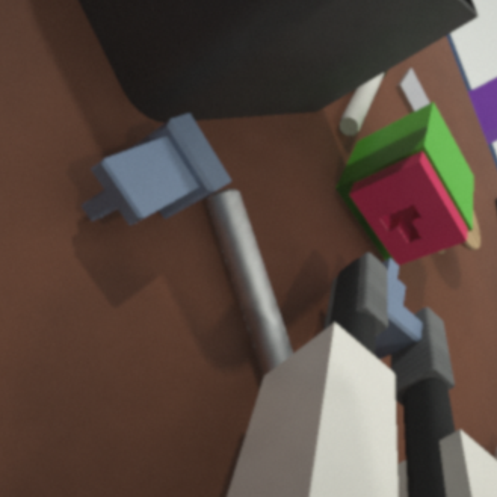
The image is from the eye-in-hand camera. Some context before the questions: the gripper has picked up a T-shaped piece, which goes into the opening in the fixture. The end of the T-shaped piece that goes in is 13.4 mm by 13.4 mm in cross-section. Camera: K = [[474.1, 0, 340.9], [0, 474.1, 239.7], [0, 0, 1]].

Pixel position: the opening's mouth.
x=405, y=226

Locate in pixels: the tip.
x=389, y=276

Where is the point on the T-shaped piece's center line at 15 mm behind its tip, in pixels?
x=384, y=305

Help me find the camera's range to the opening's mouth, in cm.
19.8 cm

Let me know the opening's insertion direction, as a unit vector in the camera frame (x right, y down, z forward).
[0.22, -0.58, 0.78]

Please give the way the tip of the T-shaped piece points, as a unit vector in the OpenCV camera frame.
[0.19, -0.60, 0.77]

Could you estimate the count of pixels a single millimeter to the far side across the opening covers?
2.0

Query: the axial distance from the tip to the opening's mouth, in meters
0.030

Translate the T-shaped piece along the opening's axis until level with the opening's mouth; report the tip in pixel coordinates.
x=399, y=230

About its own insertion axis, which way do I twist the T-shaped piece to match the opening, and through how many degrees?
Clockwise, through 13 degrees.

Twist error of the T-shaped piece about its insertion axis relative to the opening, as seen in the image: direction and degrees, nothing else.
counterclockwise 13°

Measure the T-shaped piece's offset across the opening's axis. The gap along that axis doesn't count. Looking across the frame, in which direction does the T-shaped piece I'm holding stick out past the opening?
To the left.

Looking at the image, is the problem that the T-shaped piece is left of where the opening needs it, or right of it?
It's left of it.

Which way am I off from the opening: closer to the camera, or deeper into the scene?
Deeper into the scene.

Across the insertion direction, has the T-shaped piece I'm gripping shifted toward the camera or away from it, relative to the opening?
It has shifted away from the camera.

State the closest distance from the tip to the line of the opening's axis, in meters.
0.003
